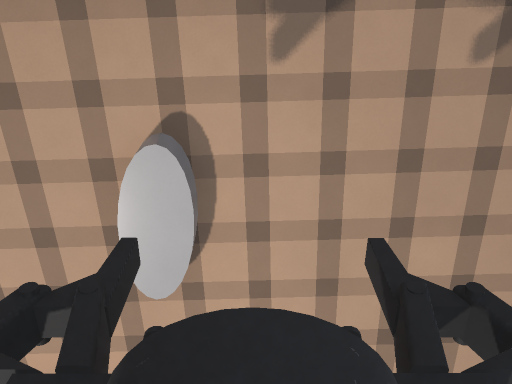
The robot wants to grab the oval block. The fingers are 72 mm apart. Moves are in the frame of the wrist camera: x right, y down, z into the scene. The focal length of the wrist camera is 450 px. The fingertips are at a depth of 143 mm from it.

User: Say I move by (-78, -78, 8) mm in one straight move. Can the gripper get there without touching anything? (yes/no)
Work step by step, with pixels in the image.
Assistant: Path of the gripper's tip: (252, 251) to (20, 16)
Height above the table: 74 mm to 32 mm
Nothing is in the way.
Answer: yes

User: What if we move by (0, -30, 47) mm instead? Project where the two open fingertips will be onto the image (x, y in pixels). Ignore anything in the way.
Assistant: (168, 165) and (338, 166)

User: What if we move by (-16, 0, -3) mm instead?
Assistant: (83, 252) and (315, 252)
